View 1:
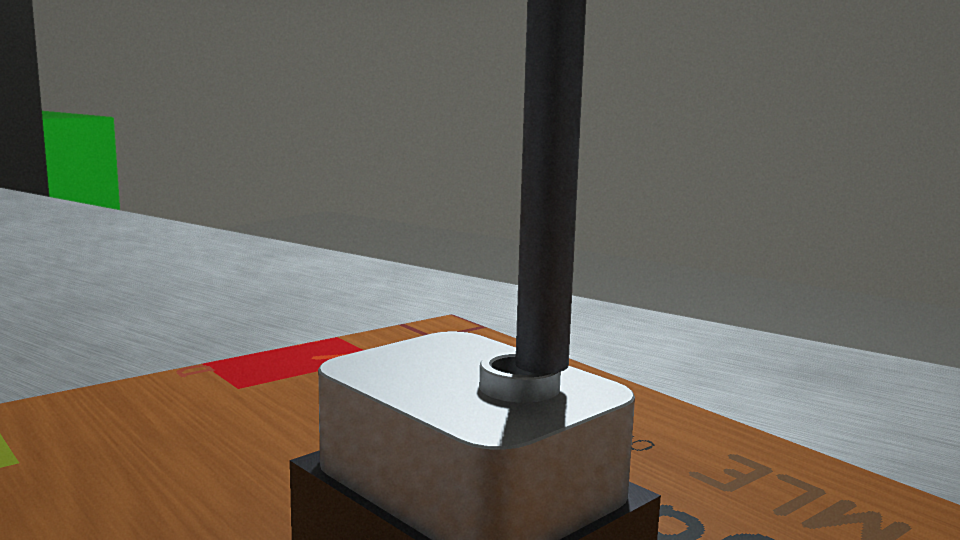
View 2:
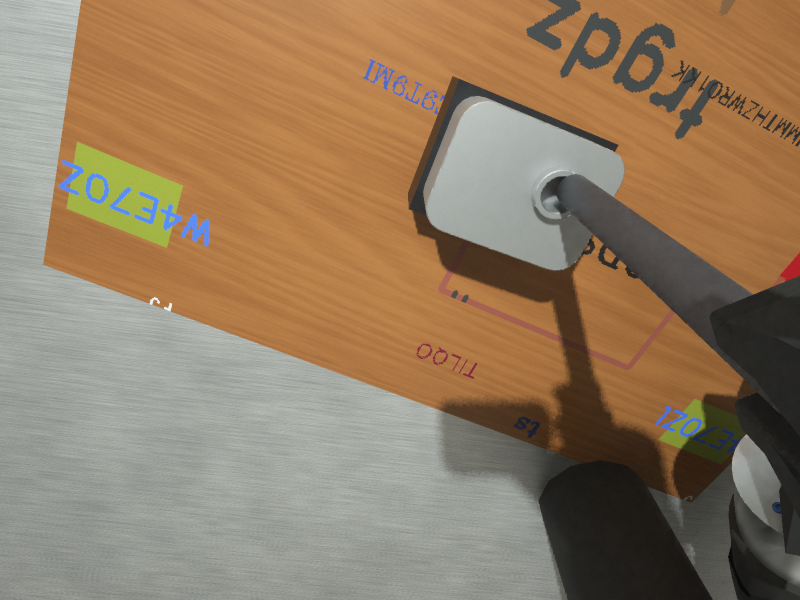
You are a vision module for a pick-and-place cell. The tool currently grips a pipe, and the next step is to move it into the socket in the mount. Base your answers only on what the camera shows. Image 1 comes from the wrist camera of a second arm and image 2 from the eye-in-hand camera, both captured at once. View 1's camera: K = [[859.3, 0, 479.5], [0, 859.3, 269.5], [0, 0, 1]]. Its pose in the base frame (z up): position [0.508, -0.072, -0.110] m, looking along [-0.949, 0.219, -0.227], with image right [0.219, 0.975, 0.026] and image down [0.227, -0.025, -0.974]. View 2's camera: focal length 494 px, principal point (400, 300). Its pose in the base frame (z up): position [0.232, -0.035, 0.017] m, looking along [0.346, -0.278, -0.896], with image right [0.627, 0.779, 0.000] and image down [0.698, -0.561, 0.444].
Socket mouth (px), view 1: (520, 363)
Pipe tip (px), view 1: (541, 364)
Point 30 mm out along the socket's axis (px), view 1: (524, 246)
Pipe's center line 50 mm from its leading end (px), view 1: (550, 163)
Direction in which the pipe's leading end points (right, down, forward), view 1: [-0.02, 0.97, 0.24]
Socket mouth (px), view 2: (559, 195)
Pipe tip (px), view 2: (573, 190)
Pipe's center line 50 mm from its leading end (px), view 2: (623, 231)
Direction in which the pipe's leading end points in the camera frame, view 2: [0.00, -0.45, 0.89]
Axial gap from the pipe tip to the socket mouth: 0 mm
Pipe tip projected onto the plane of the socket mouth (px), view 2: (573, 190)
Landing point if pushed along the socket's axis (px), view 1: (541, 365)
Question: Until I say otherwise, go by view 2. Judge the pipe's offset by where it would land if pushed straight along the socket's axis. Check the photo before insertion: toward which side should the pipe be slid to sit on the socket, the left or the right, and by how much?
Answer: The left, 5 mm
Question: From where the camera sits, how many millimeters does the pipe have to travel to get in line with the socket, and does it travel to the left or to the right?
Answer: 5 mm, to the left
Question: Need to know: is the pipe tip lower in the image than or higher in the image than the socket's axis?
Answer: Higher
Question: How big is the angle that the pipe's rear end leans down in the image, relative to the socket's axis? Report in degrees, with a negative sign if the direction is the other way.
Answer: +1
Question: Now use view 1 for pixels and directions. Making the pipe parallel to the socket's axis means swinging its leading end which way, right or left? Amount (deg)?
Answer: 0 degrees
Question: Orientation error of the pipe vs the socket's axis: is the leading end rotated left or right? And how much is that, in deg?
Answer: 0 degrees
